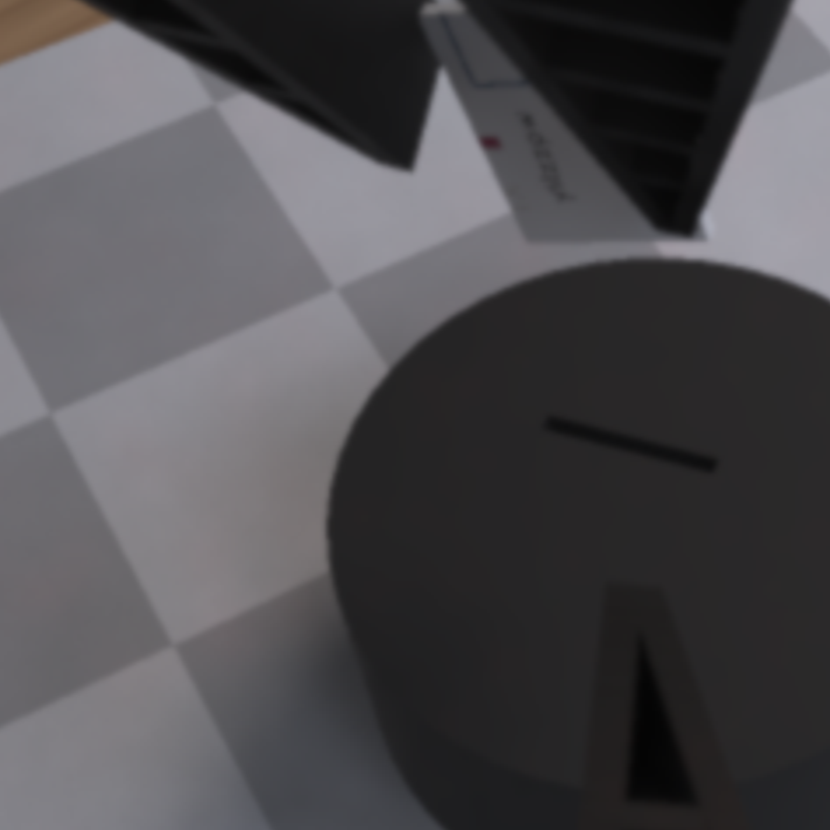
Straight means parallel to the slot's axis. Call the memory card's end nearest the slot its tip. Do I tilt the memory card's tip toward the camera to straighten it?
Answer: No.

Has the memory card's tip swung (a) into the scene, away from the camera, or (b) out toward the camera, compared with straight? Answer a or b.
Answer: b

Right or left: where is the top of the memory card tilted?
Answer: left

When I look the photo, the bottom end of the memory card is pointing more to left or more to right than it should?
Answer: right

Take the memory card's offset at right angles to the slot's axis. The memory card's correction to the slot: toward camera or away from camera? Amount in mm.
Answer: Toward camera, 1 mm.

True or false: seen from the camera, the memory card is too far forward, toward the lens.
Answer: False
